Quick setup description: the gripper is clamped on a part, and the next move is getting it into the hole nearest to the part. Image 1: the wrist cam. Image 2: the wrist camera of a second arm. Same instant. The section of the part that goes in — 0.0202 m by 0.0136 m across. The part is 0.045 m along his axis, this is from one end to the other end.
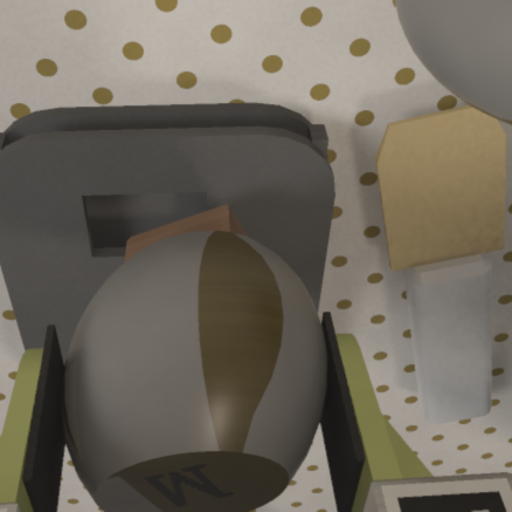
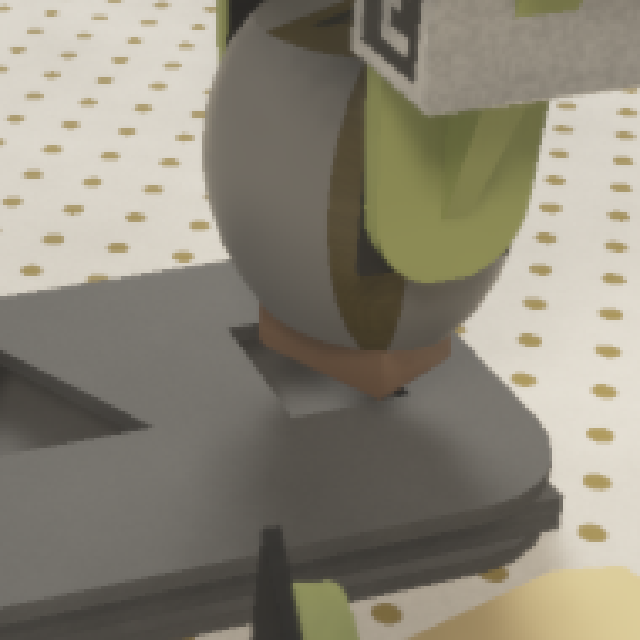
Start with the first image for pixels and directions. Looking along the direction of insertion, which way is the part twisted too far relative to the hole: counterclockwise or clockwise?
counterclockwise

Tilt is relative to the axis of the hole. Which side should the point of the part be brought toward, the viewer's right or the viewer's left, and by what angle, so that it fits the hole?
The viewer's left, 2°

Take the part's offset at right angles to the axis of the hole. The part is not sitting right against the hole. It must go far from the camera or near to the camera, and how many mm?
Far from the camera, by 1.7 mm.

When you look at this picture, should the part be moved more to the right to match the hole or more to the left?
left

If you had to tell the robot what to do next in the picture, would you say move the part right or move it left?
I'd say move it left.

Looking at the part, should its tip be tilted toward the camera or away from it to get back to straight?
away

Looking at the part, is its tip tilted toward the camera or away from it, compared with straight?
toward

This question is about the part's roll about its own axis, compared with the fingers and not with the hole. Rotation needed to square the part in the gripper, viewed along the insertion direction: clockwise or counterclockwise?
Clockwise

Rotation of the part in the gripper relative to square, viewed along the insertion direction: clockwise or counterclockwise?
Counterclockwise

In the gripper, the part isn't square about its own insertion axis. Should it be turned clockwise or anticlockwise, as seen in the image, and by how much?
clockwise, 25°
